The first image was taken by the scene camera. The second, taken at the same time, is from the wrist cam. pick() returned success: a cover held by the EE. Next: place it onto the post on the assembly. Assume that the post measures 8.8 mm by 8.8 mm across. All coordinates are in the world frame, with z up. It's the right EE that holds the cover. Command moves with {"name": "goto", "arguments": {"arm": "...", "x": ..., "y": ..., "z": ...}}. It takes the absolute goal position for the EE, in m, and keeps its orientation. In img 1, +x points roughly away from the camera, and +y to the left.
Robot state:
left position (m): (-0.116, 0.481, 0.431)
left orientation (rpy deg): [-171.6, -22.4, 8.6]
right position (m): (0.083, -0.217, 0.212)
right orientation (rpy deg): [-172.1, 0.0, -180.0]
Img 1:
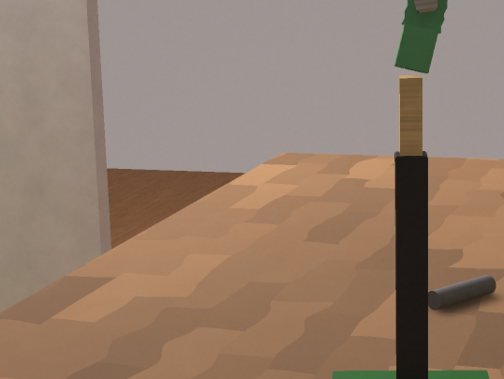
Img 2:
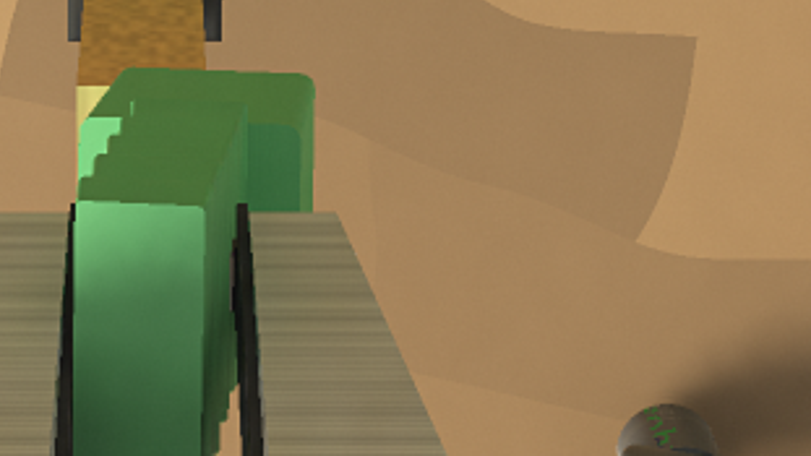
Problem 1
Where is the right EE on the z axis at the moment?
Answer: 0.212
